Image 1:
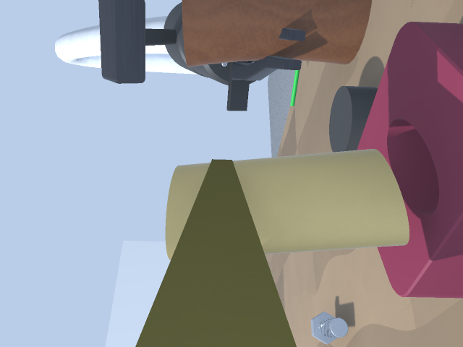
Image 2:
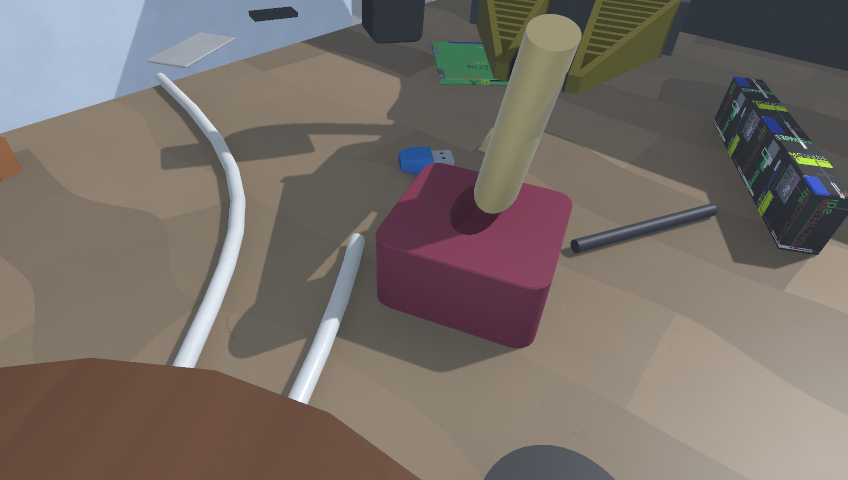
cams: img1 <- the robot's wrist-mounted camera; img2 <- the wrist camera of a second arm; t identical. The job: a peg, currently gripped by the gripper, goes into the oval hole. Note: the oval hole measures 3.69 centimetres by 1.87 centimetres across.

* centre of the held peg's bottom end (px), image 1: x=386, y=192
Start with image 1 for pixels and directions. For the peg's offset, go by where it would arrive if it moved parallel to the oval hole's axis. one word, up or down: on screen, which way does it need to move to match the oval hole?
up
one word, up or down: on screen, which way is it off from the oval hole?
down
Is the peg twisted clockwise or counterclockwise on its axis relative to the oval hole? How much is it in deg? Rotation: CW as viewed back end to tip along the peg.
counterclockwise, 1°
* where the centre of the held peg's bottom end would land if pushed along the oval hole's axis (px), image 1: x=410, y=193
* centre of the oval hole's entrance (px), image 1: x=409, y=163
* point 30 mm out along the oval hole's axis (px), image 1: x=307, y=160
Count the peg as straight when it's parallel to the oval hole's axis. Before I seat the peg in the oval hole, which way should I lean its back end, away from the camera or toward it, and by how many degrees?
Toward the camera, by 6 degrees.
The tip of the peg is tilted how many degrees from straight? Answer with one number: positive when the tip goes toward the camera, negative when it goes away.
+6°
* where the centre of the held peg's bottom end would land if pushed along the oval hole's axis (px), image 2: x=494, y=201
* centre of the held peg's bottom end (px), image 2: x=497, y=187
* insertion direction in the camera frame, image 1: [1.00, 0.03, 0.03]
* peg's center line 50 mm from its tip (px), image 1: x=215, y=205
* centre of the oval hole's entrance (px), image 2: x=476, y=207
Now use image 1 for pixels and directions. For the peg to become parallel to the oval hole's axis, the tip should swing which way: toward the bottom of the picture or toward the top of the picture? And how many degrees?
down, 6°
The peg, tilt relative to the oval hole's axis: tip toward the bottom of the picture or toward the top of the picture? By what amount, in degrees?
up, 6°
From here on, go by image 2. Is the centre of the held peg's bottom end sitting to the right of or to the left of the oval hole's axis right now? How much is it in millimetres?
right, 6.9 mm
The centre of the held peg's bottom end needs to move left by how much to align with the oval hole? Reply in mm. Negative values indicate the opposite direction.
6.9
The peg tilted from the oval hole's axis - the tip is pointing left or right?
left
